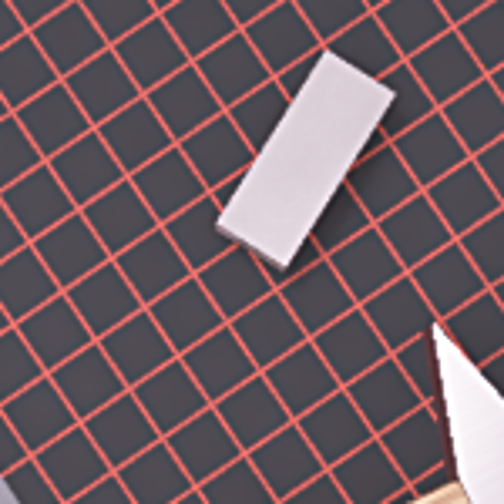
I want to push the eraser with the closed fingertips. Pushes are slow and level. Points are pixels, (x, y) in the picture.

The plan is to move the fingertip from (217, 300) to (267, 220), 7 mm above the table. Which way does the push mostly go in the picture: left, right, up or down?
up

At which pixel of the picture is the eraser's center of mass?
(304, 162)

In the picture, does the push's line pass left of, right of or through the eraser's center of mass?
Through it

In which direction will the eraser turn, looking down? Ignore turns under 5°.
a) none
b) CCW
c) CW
a
